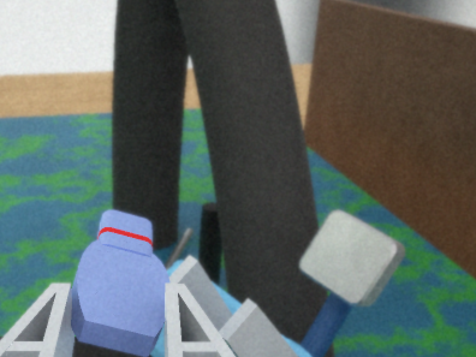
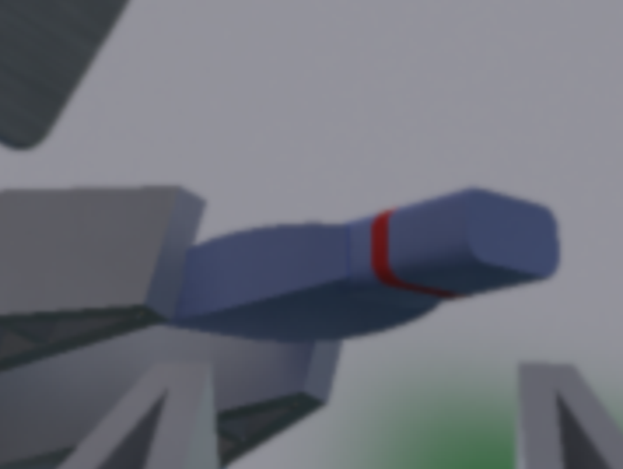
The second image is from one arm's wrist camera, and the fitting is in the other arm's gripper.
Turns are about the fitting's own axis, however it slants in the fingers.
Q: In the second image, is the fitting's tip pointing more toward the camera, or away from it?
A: toward
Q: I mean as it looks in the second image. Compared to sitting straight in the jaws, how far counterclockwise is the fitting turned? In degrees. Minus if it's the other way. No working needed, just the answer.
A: +17
